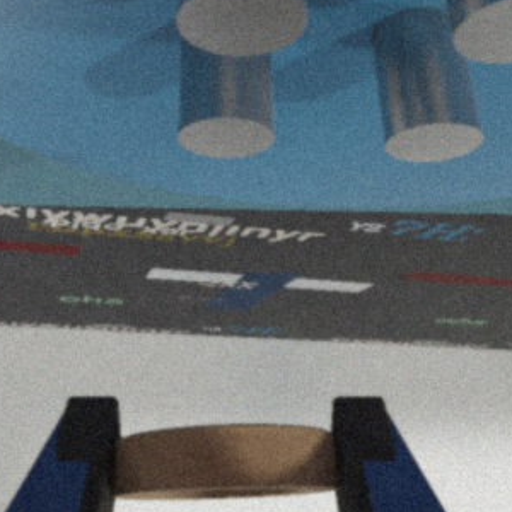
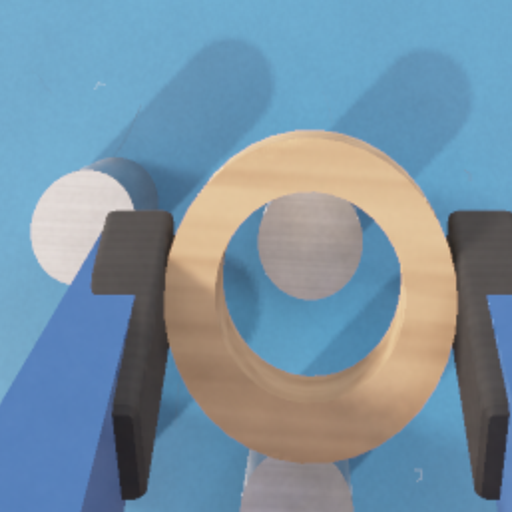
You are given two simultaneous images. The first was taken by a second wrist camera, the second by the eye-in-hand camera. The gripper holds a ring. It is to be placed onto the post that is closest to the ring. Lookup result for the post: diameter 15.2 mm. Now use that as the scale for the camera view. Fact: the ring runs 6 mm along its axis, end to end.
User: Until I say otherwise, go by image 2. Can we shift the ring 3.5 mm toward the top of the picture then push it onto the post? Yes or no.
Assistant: No. That move goes the wrong way. Tilt the ring's back end 4° toward the top of the picture, pivoting on its leading end. Move the ring 3.5 mm toward the bottom of the picture. Then slide it straight on.

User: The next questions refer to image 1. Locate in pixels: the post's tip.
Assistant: [226, 139]

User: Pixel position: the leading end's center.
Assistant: [224, 438]

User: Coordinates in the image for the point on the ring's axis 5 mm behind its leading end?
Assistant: [226, 482]

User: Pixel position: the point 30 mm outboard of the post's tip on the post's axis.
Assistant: [226, 342]

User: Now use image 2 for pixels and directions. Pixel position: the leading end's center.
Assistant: [311, 275]

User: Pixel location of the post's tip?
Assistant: [310, 240]

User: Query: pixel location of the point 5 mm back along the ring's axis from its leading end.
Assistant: [310, 290]

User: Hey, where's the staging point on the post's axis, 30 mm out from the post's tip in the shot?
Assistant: [310, 288]

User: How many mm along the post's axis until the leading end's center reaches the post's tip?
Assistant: 41.3 mm

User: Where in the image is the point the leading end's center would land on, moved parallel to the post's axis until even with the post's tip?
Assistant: [311, 214]

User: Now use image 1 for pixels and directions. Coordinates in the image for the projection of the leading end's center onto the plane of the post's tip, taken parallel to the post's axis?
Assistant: [225, 147]

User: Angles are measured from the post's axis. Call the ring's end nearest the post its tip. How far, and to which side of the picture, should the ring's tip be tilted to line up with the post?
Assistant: 2° to the right

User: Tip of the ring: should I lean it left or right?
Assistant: Right.

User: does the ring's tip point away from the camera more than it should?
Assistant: yes

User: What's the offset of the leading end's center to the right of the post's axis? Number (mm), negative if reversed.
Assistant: -0.2
